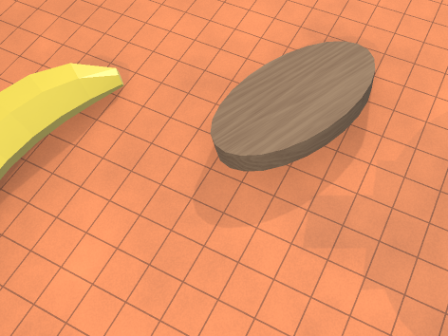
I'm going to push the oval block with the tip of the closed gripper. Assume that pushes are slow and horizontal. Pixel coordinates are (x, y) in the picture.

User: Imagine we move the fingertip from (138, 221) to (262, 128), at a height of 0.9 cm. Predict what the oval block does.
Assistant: It slides along with almost no turn.
